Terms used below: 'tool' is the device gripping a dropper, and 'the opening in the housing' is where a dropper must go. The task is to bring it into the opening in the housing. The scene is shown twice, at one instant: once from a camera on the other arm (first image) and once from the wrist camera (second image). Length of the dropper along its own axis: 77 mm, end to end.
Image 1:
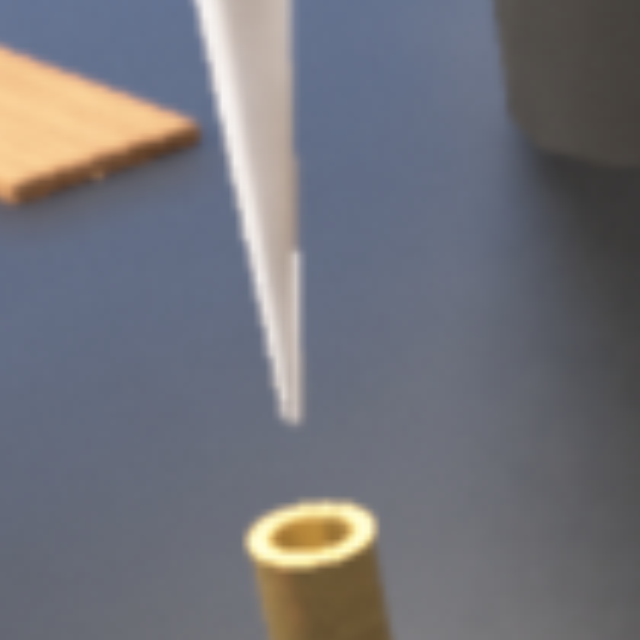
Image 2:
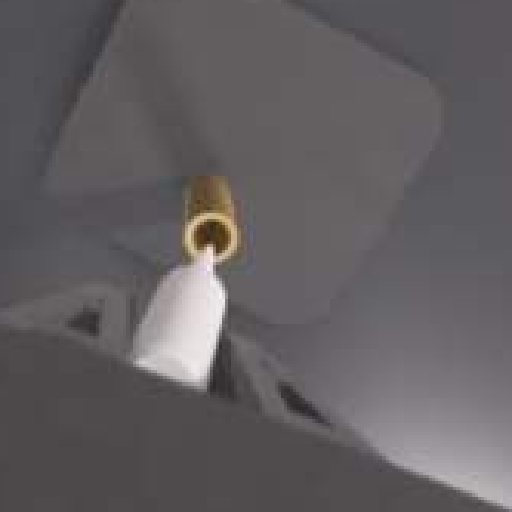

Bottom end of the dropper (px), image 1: (293, 417)
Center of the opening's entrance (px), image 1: (311, 534)
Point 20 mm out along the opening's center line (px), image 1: (266, 305)
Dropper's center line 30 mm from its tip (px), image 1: (250, 47)
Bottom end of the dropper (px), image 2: (208, 248)
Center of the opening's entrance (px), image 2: (211, 237)
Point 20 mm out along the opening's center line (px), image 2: (214, 265)
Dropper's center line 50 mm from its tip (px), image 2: (182, 323)
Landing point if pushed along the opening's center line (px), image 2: (207, 234)
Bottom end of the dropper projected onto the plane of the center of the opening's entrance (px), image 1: (317, 538)
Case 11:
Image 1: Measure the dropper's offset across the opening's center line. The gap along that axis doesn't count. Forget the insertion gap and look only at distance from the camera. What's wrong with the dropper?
Too close to the camera.
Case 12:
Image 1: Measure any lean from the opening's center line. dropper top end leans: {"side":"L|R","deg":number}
{"side":"R","deg":4}
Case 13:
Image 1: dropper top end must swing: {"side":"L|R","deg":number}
{"side":"L","deg":4}
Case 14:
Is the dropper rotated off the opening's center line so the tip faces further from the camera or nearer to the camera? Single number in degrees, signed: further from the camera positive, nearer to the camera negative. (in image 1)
5
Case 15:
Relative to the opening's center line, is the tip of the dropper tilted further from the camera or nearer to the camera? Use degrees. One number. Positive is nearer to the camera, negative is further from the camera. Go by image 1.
-5
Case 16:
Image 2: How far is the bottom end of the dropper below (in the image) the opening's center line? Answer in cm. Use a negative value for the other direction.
-0.08
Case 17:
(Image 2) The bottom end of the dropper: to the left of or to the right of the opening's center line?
Left
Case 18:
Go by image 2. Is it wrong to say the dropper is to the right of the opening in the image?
Yes
